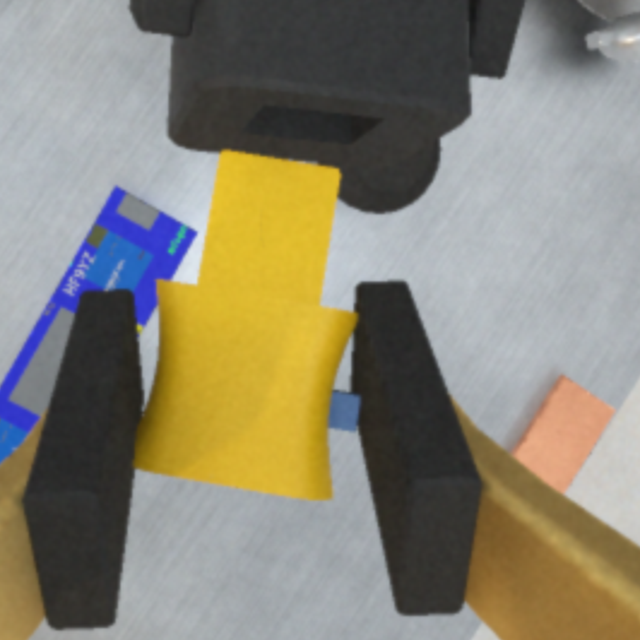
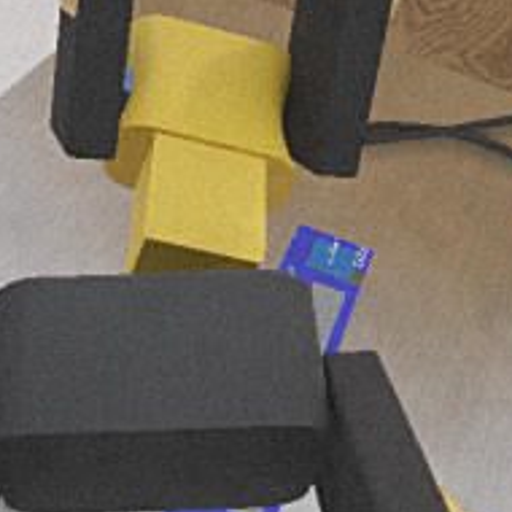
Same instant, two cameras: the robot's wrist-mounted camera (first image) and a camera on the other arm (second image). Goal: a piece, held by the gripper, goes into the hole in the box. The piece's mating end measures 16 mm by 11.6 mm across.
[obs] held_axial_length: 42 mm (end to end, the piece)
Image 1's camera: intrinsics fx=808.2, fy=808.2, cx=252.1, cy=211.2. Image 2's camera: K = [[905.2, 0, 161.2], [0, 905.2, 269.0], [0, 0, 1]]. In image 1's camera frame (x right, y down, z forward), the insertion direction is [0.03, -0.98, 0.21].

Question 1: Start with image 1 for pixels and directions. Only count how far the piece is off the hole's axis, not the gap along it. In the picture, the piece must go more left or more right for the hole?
More right
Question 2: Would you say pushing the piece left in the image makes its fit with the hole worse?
Yes
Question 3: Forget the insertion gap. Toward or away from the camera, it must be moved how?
Away from the camera
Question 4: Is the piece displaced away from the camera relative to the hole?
No
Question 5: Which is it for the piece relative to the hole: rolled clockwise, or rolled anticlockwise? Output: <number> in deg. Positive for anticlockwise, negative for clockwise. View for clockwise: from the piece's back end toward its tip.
14.3
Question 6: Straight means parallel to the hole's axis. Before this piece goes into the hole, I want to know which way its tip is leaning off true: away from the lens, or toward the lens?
Toward the lens
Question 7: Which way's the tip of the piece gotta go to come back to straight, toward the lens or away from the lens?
Away
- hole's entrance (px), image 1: (310, 126)
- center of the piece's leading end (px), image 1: (279, 167)
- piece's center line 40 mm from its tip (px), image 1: (230, 462)
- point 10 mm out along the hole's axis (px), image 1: (309, 195)
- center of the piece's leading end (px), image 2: (191, 274)
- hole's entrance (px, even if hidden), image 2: (159, 319)
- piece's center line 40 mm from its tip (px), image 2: (206, 70)
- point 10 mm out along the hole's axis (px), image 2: (156, 252)
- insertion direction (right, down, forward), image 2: [0.04, 0.86, -0.50]
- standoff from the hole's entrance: 6.4 mm
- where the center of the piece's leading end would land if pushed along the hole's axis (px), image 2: (194, 318)
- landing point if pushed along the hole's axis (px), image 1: (280, 122)
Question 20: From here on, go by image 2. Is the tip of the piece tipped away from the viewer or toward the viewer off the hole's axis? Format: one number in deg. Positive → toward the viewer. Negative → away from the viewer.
6.6
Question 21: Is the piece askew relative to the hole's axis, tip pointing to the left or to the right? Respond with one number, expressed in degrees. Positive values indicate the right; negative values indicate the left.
-6.5
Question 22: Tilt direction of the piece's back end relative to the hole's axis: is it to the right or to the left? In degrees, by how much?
right, 6.5°
